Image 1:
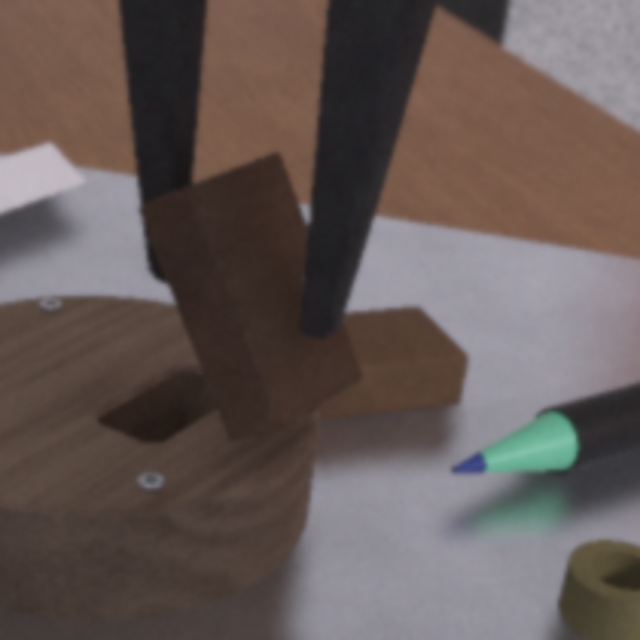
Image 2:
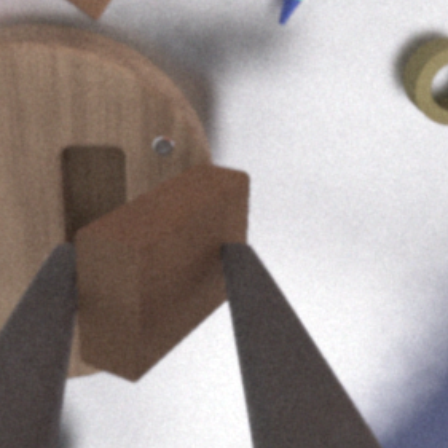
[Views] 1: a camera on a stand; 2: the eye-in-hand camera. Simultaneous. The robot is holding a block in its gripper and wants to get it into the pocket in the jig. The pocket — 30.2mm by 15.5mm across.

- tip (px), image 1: [298, 409]
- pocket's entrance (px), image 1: [169, 402]
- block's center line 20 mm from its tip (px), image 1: [259, 307]
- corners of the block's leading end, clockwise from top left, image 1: [228, 442], [311, 391], [365, 377], [283, 428]
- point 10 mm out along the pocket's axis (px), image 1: [172, 357]
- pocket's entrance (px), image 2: [94, 207]
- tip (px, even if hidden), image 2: [221, 224]
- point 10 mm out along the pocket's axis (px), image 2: [91, 225]
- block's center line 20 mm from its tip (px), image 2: [176, 257]
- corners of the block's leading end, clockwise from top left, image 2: [197, 162], [250, 172], [244, 286], [194, 272]
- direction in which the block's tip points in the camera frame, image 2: [0.56, -0.29, 0.77]
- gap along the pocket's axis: 0.0097 m
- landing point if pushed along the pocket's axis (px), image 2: [217, 207]
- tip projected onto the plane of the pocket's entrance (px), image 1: [293, 453]
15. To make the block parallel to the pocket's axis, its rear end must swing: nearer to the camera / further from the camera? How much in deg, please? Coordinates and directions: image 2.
2° further
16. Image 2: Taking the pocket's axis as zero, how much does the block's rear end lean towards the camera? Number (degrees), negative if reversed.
2
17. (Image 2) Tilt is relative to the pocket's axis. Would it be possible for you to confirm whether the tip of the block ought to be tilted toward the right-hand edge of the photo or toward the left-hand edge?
It ought to be tilted toward the left-hand edge.
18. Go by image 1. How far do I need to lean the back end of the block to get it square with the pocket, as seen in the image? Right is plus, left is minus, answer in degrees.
26°
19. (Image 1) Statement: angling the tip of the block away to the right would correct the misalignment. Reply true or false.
false
